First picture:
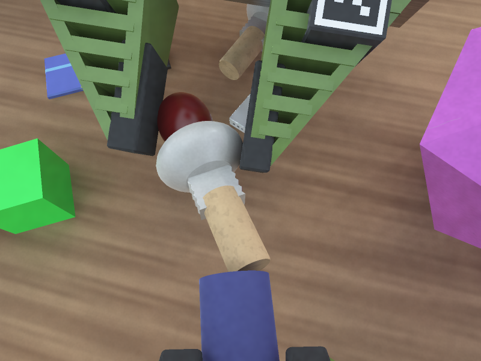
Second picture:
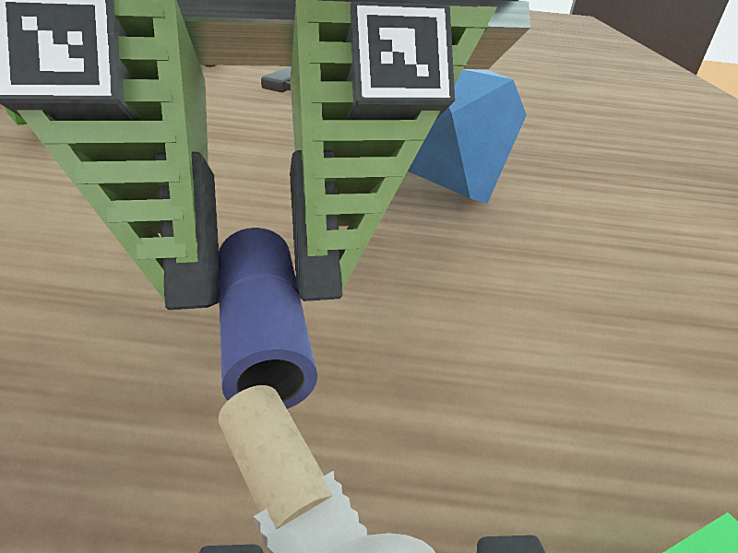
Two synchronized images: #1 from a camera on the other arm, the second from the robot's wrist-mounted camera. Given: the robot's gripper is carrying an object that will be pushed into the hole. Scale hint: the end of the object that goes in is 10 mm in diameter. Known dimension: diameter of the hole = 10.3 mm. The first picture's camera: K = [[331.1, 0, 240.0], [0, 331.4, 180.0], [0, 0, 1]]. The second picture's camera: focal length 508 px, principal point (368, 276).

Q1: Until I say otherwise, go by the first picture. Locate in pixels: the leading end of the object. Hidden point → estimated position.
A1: (251, 269)

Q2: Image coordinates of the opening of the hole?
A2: (234, 277)

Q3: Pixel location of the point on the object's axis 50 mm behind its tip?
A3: (182, 117)

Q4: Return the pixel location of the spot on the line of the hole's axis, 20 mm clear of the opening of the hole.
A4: (227, 192)

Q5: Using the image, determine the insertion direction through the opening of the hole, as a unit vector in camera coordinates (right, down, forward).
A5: [0.09, 0.91, -0.41]

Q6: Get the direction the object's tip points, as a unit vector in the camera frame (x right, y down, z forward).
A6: [0.40, 0.78, -0.49]

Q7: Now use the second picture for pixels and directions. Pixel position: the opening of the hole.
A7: (270, 383)

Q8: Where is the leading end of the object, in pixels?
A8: (247, 405)

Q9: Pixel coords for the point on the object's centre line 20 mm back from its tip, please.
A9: (304, 518)

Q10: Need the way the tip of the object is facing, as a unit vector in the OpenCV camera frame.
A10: [-0.53, -0.63, 0.57]

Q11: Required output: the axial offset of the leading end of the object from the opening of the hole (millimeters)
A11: 1.7 mm

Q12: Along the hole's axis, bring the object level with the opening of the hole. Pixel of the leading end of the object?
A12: (247, 397)

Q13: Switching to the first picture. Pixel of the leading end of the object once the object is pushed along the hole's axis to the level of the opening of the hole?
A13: (252, 277)

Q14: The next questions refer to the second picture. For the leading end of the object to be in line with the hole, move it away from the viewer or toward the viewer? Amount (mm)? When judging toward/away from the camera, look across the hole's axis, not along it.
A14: toward, 2.6 mm

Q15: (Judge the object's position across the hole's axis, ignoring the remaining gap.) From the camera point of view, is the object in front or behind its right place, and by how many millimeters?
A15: Behind, 2.6 mm

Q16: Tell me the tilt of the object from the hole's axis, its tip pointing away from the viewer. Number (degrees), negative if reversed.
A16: -7

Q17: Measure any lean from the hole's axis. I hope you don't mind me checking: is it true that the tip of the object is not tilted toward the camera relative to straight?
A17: No

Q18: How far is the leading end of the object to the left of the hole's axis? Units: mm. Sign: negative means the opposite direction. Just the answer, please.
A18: 4.0
